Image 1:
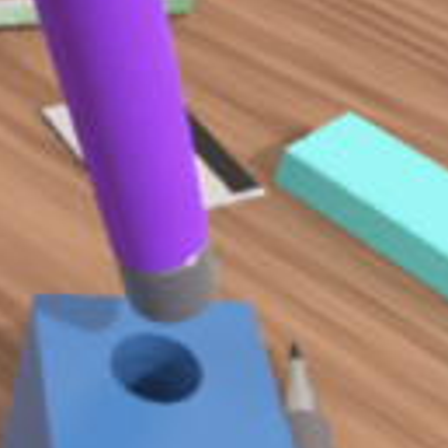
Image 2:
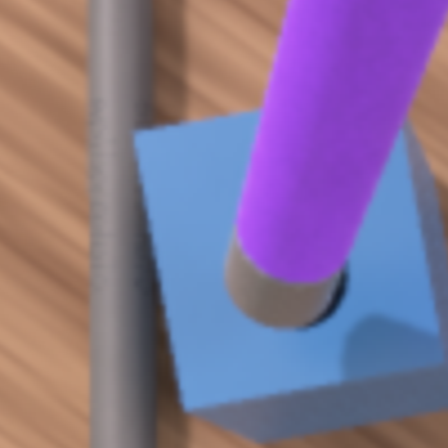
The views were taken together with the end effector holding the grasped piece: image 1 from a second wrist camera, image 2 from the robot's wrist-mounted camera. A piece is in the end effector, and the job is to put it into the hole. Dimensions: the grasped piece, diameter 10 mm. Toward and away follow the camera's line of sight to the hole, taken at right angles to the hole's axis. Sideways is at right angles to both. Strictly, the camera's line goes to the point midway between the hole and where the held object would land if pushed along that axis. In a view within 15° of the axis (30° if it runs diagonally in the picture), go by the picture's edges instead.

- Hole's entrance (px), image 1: (156, 367)
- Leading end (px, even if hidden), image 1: (172, 289)
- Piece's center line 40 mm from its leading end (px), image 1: (105, 29)
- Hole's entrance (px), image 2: (295, 277)
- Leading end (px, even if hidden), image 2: (277, 283)
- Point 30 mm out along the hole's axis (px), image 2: (214, 195)
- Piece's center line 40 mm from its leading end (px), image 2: (357, 39)
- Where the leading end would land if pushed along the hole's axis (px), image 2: (299, 304)
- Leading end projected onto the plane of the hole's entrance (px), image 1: (152, 349)

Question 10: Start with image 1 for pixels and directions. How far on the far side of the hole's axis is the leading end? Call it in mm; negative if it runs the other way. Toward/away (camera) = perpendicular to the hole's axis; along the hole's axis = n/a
2.6

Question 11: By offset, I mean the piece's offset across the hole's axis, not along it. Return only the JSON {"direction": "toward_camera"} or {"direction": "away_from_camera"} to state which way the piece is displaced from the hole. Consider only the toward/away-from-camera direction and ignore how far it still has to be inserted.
{"direction": "away_from_camera"}

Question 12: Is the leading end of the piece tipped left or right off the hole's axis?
Right

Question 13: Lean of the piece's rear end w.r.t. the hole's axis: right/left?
Left

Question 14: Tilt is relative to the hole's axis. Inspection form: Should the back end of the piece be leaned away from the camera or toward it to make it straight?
The back end should be leaned 18° away from the camera.

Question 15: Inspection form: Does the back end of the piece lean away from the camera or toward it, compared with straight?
The back end leans 18° toward the camera.
